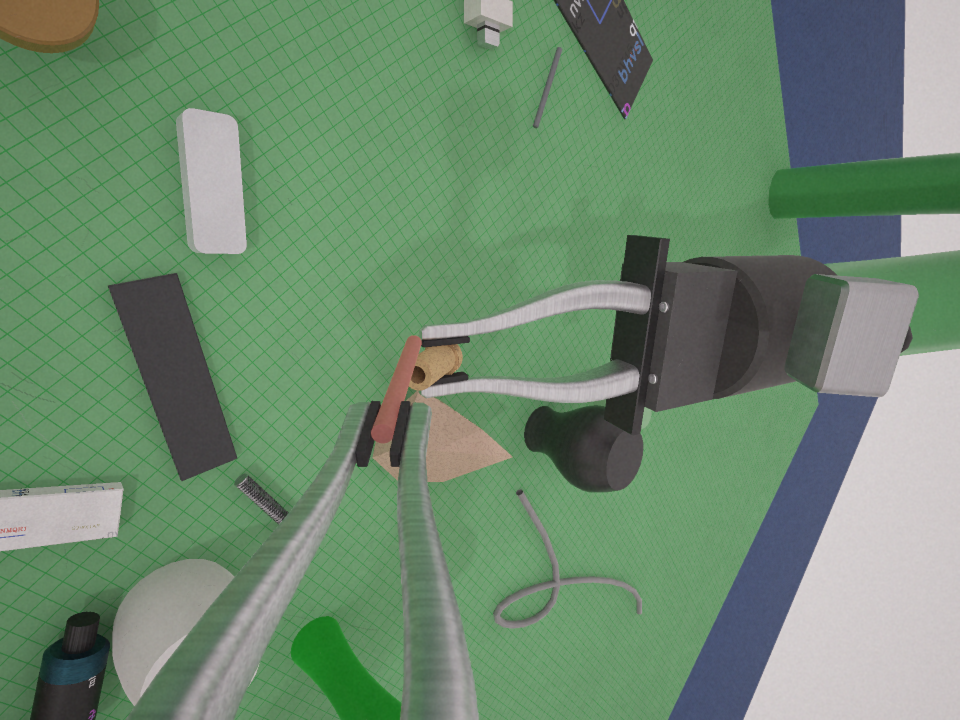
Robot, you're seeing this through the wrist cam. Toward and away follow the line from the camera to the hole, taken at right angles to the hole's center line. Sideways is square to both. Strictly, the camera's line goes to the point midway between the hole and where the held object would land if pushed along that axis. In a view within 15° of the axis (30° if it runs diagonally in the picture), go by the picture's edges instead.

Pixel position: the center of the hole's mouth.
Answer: (416, 374)
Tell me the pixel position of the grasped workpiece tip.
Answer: (413, 342)
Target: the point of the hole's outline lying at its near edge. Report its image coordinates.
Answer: (423, 370)
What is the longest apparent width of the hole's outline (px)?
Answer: 19 px
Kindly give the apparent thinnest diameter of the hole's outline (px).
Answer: 16 px
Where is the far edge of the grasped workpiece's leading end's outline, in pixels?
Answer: (408, 346)
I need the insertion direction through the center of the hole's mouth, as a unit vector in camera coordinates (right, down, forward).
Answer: [0.32, -0.27, 0.91]
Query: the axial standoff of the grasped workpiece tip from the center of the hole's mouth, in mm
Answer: 1.0 mm
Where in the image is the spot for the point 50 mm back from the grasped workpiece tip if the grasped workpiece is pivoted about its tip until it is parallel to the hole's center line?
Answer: (326, 390)
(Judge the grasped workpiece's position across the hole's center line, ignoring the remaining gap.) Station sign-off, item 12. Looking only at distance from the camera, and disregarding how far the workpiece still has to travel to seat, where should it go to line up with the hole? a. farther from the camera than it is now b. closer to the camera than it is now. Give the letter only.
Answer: a
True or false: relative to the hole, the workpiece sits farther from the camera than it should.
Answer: False
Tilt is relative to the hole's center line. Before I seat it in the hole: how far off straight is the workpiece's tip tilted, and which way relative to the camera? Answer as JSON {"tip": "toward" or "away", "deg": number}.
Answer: {"tip": "away", "deg": 12.3}
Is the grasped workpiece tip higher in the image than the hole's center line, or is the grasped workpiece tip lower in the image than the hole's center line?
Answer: Higher
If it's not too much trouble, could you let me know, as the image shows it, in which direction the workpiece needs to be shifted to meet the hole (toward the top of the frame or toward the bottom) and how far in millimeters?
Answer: Toward the bottom of the frame, 10.0 mm
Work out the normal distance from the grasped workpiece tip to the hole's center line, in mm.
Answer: 11.9 mm
